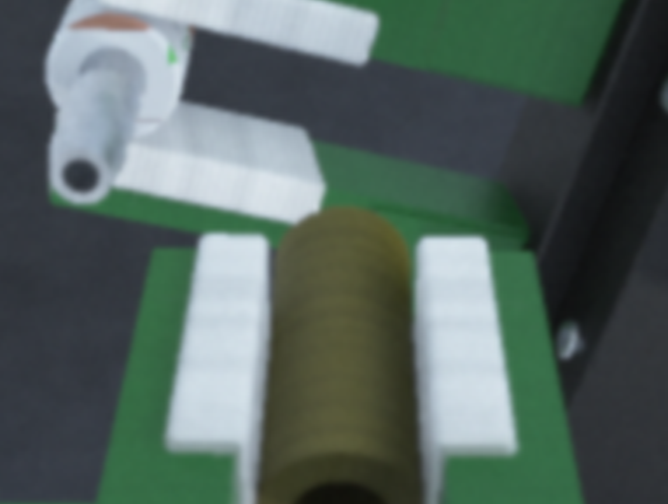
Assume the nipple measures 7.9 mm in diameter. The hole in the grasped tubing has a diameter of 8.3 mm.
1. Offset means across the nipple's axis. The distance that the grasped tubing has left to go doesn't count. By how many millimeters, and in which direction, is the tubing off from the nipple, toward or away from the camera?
3.1 mm away from the camera
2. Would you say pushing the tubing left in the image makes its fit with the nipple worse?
No
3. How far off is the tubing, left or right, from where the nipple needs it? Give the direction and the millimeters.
27.4 mm right
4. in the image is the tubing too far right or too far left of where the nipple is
too far right
